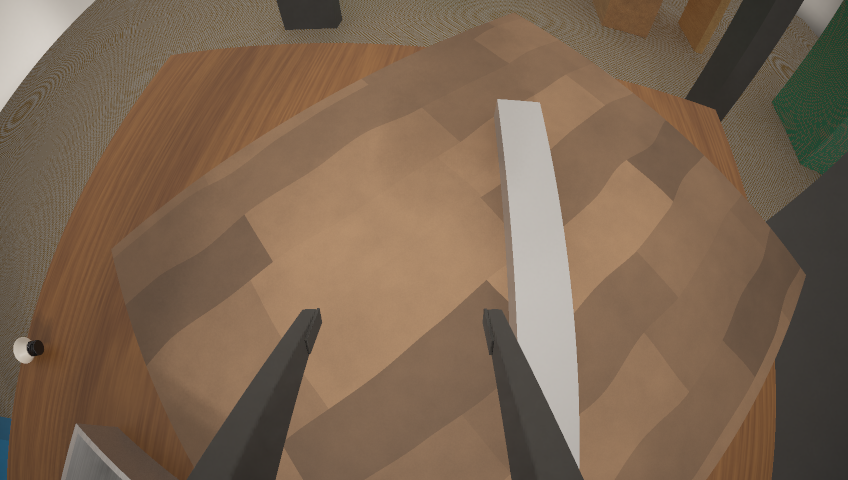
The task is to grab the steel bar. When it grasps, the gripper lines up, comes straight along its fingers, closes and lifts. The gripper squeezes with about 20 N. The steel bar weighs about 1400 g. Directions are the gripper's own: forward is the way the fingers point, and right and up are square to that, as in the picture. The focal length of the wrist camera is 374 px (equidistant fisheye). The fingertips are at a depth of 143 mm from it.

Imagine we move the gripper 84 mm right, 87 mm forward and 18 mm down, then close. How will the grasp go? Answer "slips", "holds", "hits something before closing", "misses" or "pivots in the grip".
holds
